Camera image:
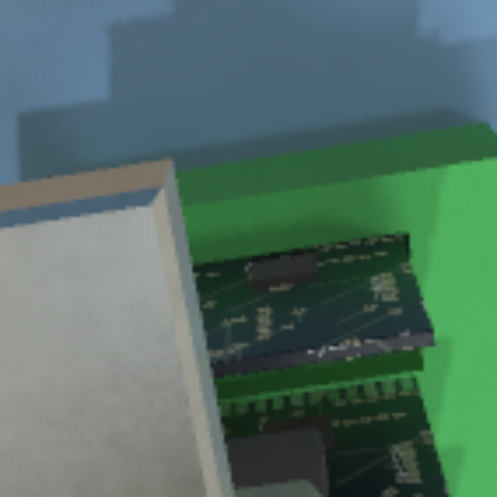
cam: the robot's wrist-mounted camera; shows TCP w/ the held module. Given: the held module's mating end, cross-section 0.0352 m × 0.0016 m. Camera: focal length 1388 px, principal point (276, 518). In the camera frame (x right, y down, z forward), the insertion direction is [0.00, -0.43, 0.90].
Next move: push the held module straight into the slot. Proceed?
Not yet. Move the held module 0.0007 m to the right. Then slide it straight in.
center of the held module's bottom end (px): (257, 405)
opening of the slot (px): (264, 380)
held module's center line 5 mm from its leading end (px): (257, 422)
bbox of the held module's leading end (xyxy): [99, 375, 417, 435]
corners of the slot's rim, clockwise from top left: (105, 391), (421, 344), (424, 370), (111, 416)
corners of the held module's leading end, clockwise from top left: (99, 422), (415, 375), (417, 389), (102, 435)
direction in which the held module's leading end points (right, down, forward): [0.00, -0.43, 0.90]
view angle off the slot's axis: 20°
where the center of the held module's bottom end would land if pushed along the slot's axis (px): (258, 381)
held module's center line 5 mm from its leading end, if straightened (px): (257, 422)
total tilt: 0°
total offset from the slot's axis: 0.0007 m
